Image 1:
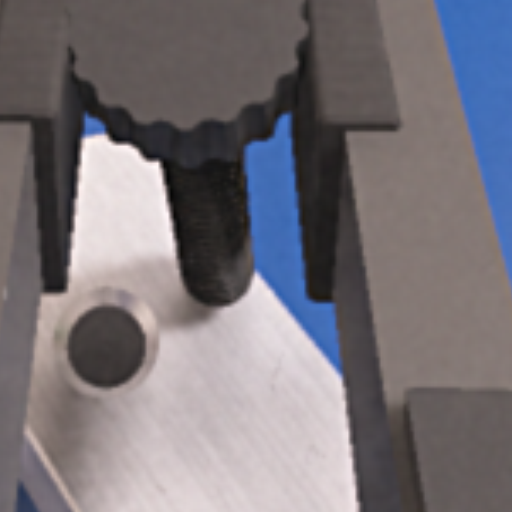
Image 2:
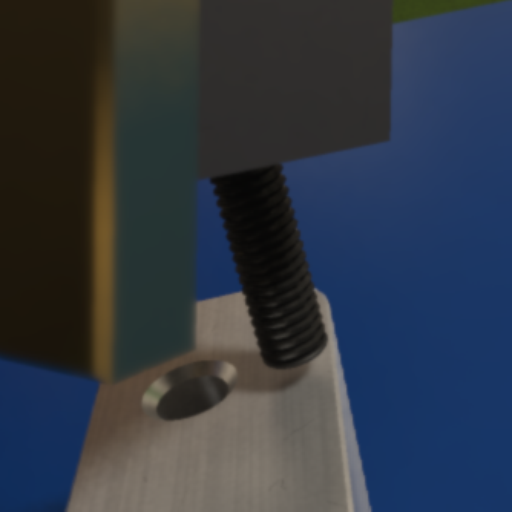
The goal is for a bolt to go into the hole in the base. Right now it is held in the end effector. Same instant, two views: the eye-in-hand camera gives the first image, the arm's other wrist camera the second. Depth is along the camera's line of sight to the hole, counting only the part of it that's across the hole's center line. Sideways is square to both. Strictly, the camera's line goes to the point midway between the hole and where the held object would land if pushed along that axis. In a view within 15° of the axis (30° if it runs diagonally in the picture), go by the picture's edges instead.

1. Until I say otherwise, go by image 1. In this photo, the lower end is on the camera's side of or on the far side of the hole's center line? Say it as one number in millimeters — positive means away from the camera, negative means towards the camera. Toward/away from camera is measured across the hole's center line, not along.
7.1
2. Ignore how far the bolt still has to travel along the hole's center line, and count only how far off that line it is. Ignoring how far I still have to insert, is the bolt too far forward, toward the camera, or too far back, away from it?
It's too far back.
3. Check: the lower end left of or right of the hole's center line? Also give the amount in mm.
14.6 mm right
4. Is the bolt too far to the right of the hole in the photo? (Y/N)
Y
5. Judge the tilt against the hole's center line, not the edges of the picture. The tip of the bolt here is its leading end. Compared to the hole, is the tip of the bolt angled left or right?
Right.
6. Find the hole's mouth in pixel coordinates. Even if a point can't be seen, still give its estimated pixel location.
(106, 341)
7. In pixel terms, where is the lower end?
(217, 270)
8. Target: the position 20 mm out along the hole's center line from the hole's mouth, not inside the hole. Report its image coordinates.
(98, 278)
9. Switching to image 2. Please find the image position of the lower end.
(295, 350)
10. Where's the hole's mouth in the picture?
(190, 388)
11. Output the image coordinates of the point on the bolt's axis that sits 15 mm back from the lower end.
(271, 261)
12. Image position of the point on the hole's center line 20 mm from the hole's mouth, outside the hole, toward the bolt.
(159, 272)
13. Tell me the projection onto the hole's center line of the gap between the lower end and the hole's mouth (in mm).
3.9
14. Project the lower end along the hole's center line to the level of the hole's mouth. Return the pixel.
(300, 372)
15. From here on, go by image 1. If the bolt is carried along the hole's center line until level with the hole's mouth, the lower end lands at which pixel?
(216, 282)
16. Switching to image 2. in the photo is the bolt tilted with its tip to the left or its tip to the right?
right
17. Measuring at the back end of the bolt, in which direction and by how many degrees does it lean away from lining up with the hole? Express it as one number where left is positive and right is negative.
+3°
